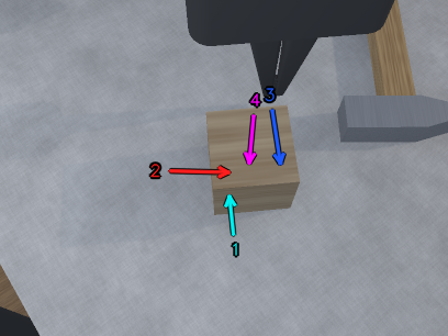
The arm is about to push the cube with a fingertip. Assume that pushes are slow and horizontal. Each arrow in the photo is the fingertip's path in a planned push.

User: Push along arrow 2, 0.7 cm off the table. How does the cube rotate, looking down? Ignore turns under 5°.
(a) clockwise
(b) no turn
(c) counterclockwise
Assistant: b
